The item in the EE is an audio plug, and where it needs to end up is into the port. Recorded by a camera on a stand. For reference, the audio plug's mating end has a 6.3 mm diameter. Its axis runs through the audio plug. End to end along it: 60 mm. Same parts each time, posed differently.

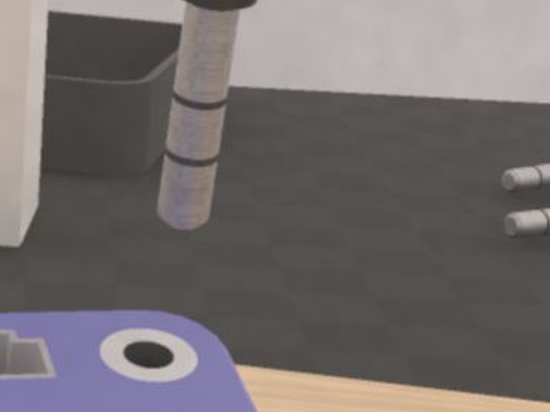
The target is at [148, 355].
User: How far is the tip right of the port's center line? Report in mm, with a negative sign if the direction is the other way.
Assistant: 1.8
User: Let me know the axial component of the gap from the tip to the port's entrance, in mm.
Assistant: 19.4

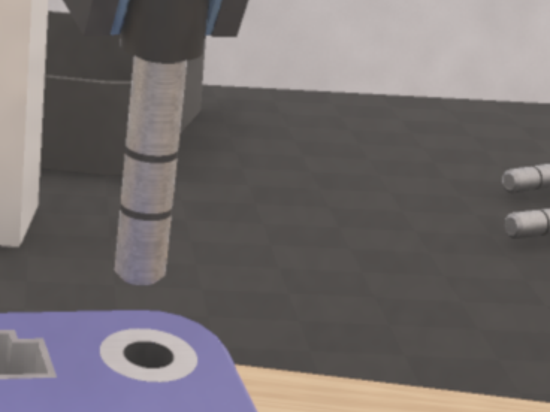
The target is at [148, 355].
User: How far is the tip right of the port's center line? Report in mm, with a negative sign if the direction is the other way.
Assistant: -2.5
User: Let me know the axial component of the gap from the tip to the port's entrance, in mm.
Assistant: 10.8

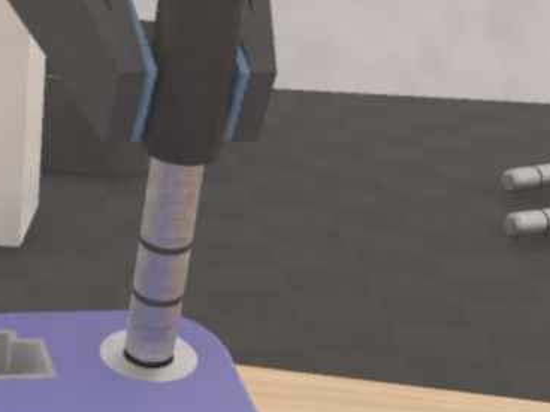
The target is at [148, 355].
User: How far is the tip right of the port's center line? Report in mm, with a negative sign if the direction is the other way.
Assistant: 0.0
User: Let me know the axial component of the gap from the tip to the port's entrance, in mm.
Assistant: 0.2

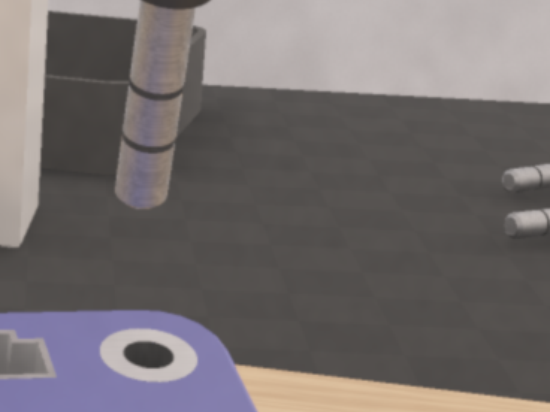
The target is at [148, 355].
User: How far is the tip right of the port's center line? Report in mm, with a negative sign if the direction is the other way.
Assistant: -3.7
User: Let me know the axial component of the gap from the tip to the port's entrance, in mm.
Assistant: 21.8

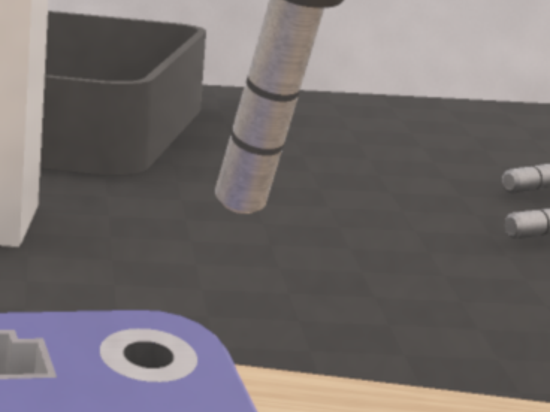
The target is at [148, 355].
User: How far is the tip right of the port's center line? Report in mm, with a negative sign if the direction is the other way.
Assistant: 8.3
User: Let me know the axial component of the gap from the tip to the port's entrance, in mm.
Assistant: 23.4

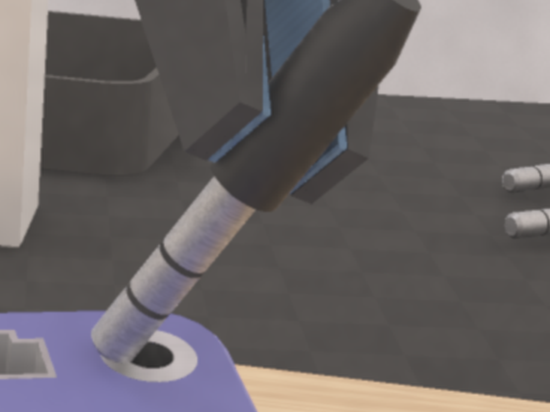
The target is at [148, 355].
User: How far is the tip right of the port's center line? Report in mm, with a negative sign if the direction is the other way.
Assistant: -5.1
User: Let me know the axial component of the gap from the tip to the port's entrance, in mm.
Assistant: 1.1

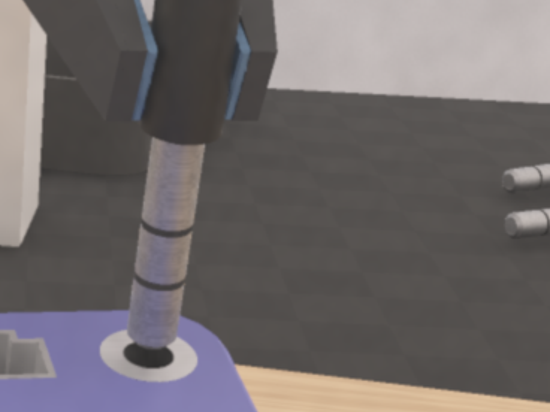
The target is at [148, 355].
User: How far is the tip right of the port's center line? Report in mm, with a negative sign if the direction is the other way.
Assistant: 0.0
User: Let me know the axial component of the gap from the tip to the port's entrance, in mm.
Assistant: 2.3

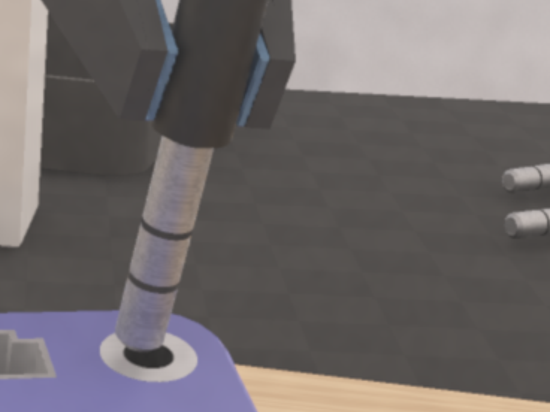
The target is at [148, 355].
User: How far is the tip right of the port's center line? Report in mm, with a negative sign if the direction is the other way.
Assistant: -1.6
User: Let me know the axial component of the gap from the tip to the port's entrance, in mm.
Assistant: 2.0
